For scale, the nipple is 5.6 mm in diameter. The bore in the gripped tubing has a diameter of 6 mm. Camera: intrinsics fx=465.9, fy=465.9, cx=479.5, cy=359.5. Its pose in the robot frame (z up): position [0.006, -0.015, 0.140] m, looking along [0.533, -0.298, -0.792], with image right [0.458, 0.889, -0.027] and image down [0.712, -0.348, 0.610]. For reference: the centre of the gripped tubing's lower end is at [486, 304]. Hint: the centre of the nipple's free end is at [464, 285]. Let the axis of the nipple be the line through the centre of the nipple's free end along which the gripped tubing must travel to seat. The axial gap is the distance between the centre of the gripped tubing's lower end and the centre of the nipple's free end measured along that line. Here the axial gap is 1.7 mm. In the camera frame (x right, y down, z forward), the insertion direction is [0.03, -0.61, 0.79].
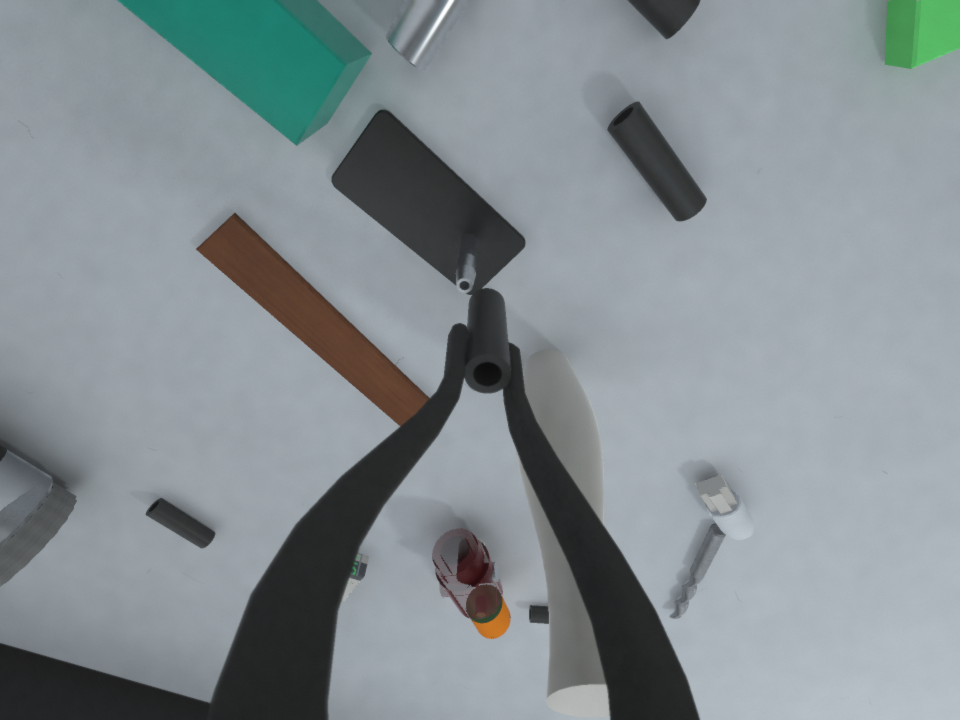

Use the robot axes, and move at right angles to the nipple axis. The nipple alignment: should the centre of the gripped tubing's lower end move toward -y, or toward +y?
-y

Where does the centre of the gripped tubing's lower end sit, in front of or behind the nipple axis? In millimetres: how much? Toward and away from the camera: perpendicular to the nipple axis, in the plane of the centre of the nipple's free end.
behind, 4.3 mm

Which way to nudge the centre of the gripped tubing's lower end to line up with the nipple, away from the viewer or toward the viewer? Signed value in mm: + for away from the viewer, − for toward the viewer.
-4.3

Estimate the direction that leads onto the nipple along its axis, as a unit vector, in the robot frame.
[0.00, 0.00, -1.00]

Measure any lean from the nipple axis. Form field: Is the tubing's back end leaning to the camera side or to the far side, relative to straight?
The back end leans 6.0° to the camera side.

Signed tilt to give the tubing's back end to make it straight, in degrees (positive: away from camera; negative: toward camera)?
+6.0°

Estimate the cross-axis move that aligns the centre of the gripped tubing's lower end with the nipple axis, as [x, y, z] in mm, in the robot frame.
[-6.9, -3.1, 0.0]

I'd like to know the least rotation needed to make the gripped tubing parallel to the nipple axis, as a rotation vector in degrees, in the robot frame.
[4, 5, 0]

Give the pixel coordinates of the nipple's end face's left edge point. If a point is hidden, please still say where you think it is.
[456, 285]

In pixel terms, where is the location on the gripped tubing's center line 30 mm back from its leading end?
[487, 364]

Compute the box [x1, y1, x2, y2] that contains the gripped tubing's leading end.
[468, 287, 504, 320]

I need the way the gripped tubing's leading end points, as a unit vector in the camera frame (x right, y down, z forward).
[0.01, -0.52, 0.85]

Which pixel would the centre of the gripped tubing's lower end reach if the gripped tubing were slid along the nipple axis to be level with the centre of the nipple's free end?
[486, 301]

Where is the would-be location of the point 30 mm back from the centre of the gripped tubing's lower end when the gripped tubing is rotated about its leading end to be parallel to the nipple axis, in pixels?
[484, 376]

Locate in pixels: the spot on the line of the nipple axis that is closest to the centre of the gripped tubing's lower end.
[464, 288]
